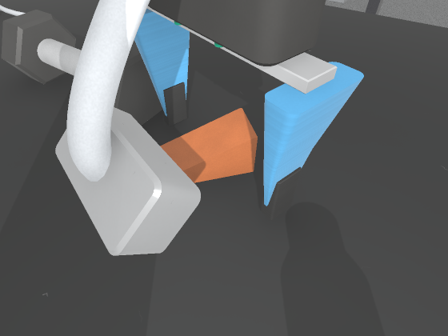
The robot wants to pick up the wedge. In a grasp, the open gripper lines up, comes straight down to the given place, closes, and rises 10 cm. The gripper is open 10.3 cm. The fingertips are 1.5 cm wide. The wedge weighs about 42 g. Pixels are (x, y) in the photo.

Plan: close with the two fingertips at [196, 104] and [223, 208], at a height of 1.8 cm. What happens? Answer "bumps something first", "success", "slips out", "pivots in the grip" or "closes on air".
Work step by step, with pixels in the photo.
Way in: clear.
The fingers overlap it by 0.7 cm from their tips.
Width at the pads: 3.2 cm
Once gripped, the pads press on it head-on.
Weight: about 42 g
Center of mass: [208, 151], 0.1 cm horizontally from the middle of where it's gripped
The pads can hold that.
Answer: success
